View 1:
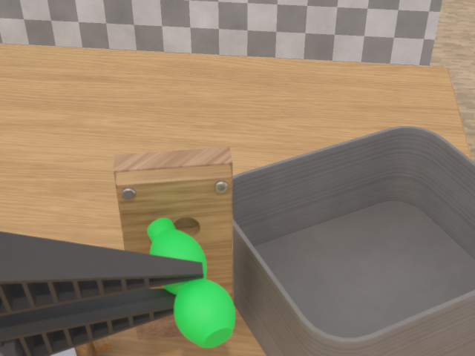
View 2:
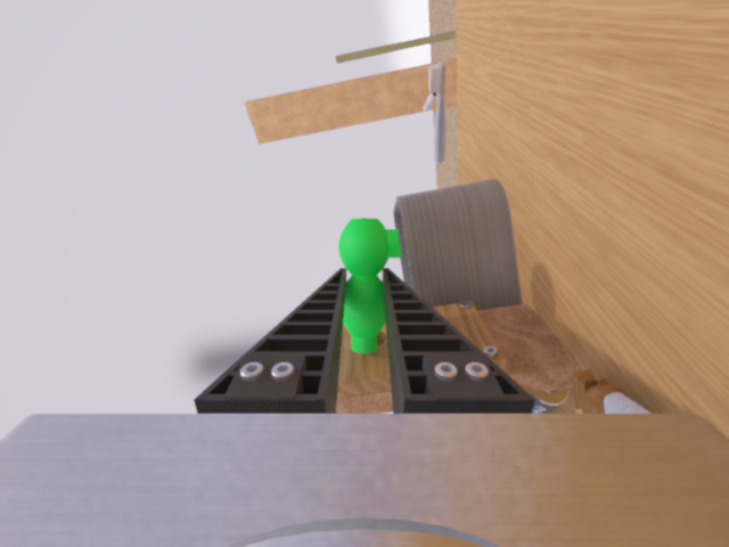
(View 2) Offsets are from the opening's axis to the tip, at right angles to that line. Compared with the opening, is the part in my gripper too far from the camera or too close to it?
It's too close to the camera.
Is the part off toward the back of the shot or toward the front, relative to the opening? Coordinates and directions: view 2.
Toward the front
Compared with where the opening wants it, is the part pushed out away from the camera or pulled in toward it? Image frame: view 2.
Pulled in
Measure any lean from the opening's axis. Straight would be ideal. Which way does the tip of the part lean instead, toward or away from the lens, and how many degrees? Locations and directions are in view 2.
Toward the lens, 19°
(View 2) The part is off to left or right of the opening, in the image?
Left
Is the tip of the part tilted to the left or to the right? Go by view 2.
The tip is tilted to the left.
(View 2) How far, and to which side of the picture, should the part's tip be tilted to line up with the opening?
12° to the right
